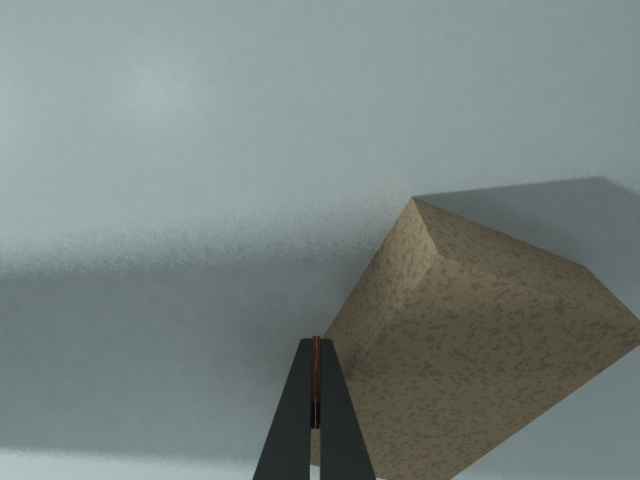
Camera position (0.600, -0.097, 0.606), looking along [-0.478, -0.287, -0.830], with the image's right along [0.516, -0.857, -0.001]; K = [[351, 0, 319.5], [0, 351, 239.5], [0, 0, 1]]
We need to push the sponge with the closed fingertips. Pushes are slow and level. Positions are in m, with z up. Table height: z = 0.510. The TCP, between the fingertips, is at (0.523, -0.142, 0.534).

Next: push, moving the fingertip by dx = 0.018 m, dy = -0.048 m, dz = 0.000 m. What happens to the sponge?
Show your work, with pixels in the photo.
The push goes from (316, 349) to (469, 368).
In the photo, it goes mostly right.
The center of mass is at (426, 368). Projected to the push's height, it's at (432, 391).
The push's line passes above the center of mass.
Pushing right, above the center of mass, turns it clockwise.
Answer: It slides, and turns clockwise by about 20° (seen from above).

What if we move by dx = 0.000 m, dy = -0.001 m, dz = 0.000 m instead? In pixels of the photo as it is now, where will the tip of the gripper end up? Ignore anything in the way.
(318, 350)

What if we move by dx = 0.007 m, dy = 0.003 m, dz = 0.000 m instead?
(319, 331)

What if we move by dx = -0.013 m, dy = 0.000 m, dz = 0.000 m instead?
(295, 371)

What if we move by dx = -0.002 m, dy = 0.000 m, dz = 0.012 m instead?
(311, 386)
